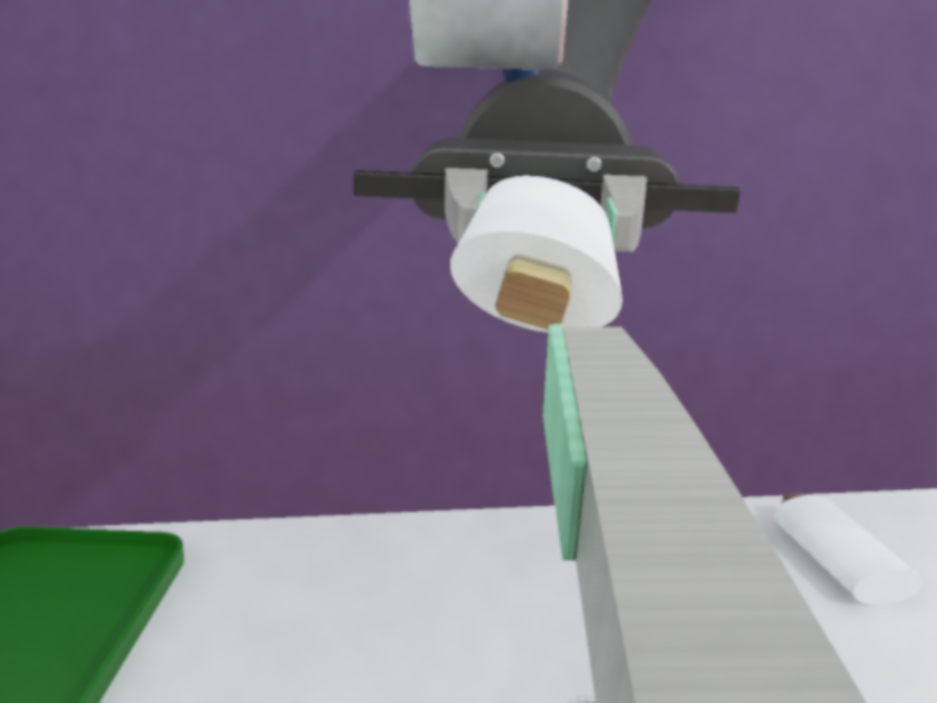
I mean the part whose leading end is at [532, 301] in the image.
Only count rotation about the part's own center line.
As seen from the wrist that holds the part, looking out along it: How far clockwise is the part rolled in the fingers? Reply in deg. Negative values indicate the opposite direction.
-13.3
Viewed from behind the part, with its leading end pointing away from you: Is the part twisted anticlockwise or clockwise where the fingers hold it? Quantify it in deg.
anticlockwise, 13.3 degrees
